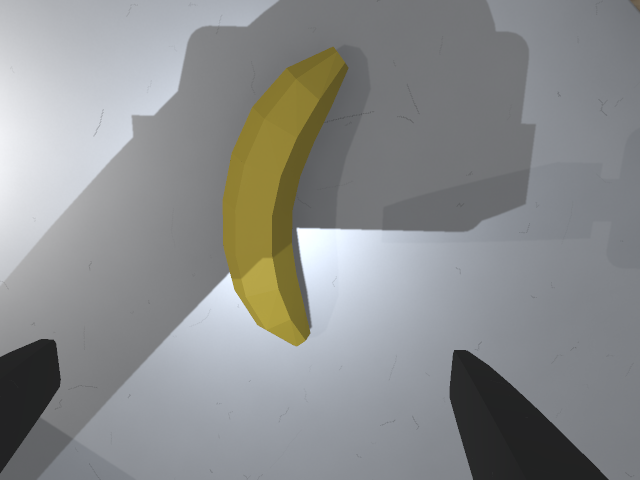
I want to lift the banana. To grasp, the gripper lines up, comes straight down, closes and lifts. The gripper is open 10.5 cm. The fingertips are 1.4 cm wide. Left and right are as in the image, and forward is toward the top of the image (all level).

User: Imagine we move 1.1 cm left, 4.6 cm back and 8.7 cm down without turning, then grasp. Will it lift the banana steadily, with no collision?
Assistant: No
